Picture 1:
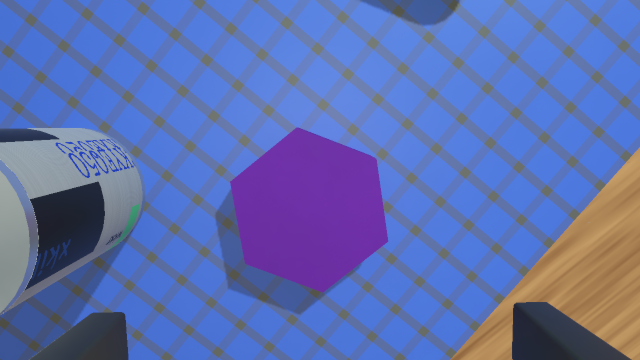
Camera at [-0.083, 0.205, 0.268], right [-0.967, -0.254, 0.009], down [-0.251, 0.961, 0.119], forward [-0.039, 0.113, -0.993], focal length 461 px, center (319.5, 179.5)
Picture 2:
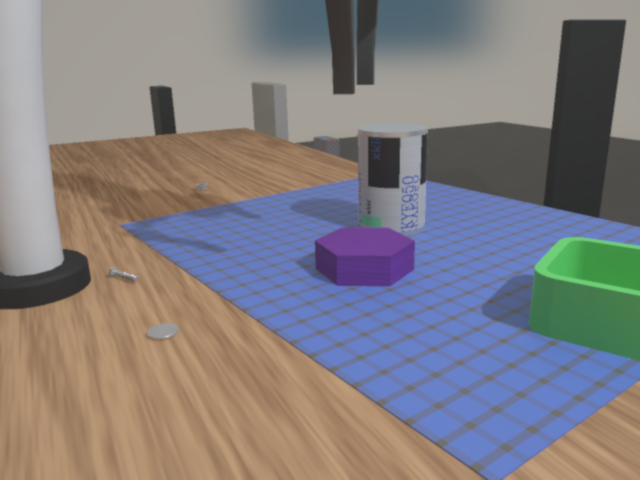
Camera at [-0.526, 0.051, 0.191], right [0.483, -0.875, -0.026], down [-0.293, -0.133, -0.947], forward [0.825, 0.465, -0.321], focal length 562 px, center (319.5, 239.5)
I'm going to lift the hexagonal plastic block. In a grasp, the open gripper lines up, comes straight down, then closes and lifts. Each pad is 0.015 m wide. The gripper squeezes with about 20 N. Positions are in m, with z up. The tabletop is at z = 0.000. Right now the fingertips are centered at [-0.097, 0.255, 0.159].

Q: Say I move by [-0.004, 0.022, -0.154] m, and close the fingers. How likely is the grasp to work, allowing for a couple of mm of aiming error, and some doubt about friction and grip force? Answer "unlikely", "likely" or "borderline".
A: borderline

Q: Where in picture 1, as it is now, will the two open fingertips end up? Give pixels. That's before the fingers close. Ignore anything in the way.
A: [233, 254] and [396, 250]
